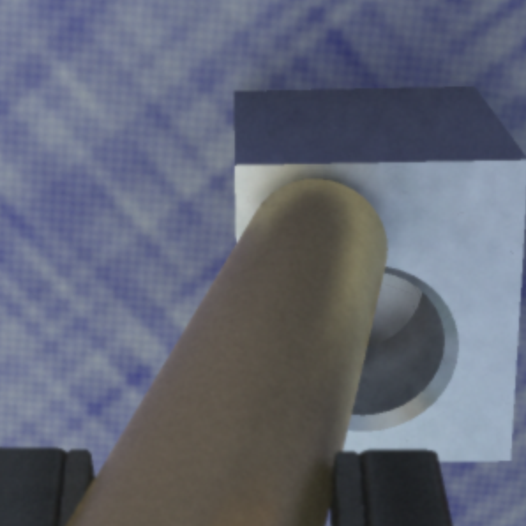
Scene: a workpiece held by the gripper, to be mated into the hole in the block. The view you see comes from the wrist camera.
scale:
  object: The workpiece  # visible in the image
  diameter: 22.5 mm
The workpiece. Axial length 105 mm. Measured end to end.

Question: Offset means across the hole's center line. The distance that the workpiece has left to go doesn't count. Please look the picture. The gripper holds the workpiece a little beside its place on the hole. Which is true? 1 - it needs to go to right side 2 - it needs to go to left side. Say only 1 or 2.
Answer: 1

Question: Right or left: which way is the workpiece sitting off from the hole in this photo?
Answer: left

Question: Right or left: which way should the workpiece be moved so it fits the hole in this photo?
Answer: right

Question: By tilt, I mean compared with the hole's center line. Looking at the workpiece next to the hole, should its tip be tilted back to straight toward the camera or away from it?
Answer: Its tip should be tilted back toward the camera.

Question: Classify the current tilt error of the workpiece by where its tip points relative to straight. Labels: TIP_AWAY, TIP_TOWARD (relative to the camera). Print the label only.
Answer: TIP_AWAY

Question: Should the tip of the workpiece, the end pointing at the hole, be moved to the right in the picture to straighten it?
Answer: No

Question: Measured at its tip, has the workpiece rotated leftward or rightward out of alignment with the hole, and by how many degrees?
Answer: Rightward, 11°

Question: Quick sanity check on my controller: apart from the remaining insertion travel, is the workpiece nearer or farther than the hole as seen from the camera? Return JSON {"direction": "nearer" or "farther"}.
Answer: {"direction": "nearer"}
